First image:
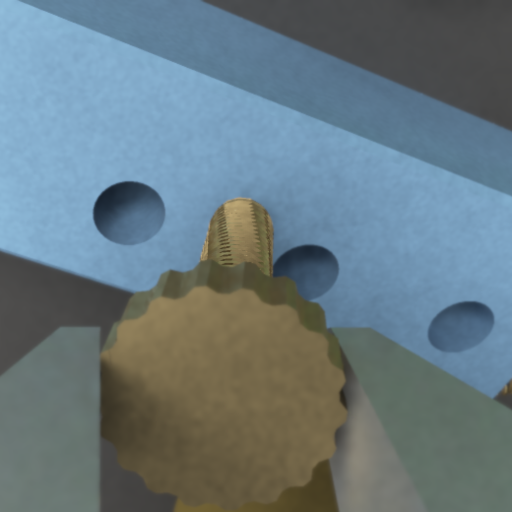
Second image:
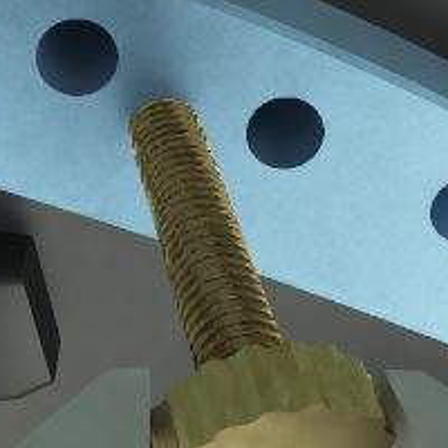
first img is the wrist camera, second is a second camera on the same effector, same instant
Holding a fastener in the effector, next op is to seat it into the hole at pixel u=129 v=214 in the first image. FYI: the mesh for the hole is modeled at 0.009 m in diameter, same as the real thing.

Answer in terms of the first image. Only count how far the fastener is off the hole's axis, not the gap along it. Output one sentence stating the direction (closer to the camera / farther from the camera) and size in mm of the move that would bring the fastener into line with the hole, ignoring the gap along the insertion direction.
Move it 4 mm closer to the camera.

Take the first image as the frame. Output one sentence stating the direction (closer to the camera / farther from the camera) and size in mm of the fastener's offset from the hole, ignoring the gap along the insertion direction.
The fastener is 4 mm farther from the camera.

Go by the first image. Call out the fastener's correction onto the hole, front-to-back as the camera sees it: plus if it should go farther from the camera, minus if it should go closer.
-4 mm

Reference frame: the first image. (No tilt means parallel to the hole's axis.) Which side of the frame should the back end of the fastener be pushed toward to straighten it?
Right

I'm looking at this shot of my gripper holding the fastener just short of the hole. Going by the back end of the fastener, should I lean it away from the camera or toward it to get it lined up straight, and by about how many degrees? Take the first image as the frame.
Away from the camera, 16°

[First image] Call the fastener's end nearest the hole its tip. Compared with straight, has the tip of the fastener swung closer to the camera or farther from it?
farther

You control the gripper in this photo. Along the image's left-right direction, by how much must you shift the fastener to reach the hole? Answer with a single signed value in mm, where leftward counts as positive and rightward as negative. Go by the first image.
+13 mm

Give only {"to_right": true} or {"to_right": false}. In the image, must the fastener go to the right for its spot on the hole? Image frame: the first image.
{"to_right": false}

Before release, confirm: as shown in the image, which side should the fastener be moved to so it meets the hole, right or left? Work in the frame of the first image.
Left
